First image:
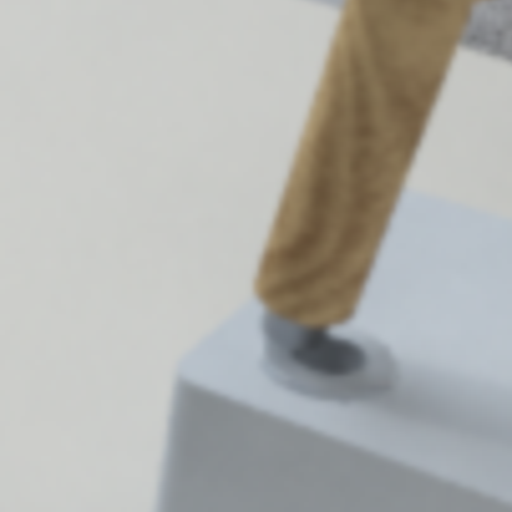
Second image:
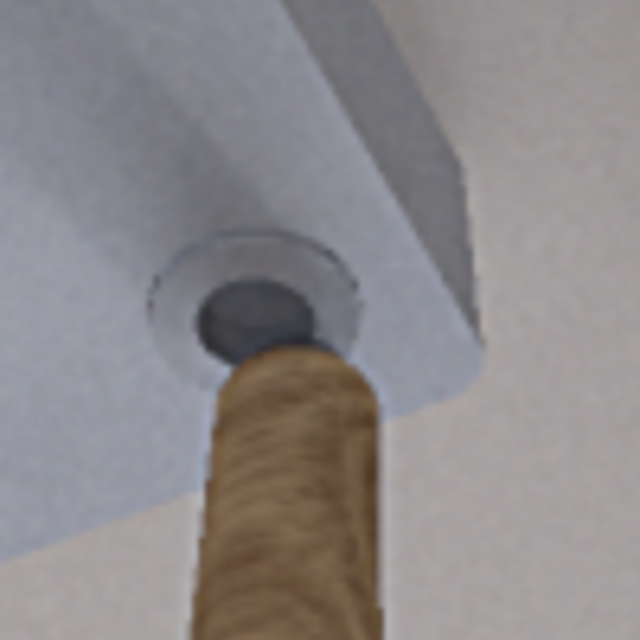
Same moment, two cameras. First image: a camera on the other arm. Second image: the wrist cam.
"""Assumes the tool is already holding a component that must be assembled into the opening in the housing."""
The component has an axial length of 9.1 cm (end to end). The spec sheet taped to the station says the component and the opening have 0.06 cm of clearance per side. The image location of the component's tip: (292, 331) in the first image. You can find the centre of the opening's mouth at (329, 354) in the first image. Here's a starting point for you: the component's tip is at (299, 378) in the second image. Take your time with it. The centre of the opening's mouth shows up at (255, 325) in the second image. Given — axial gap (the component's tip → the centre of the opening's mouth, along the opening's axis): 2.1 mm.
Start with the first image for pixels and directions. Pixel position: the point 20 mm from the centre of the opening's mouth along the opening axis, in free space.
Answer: (362, 208)

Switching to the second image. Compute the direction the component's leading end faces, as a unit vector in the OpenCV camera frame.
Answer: [0.05, -0.58, 0.81]

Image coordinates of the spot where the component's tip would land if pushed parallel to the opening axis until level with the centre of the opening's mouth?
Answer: (299, 360)

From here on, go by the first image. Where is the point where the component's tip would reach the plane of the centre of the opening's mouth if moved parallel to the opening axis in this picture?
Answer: (288, 346)

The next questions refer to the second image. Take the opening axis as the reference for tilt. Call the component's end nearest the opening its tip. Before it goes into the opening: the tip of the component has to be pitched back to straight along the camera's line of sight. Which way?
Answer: Toward the lens

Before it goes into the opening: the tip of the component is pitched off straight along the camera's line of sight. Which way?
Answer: Away from the lens

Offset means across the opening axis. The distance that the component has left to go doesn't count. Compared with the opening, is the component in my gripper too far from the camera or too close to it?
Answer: It's too far from the camera.

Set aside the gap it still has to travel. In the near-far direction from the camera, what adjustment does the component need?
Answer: Move it nearer the camera.
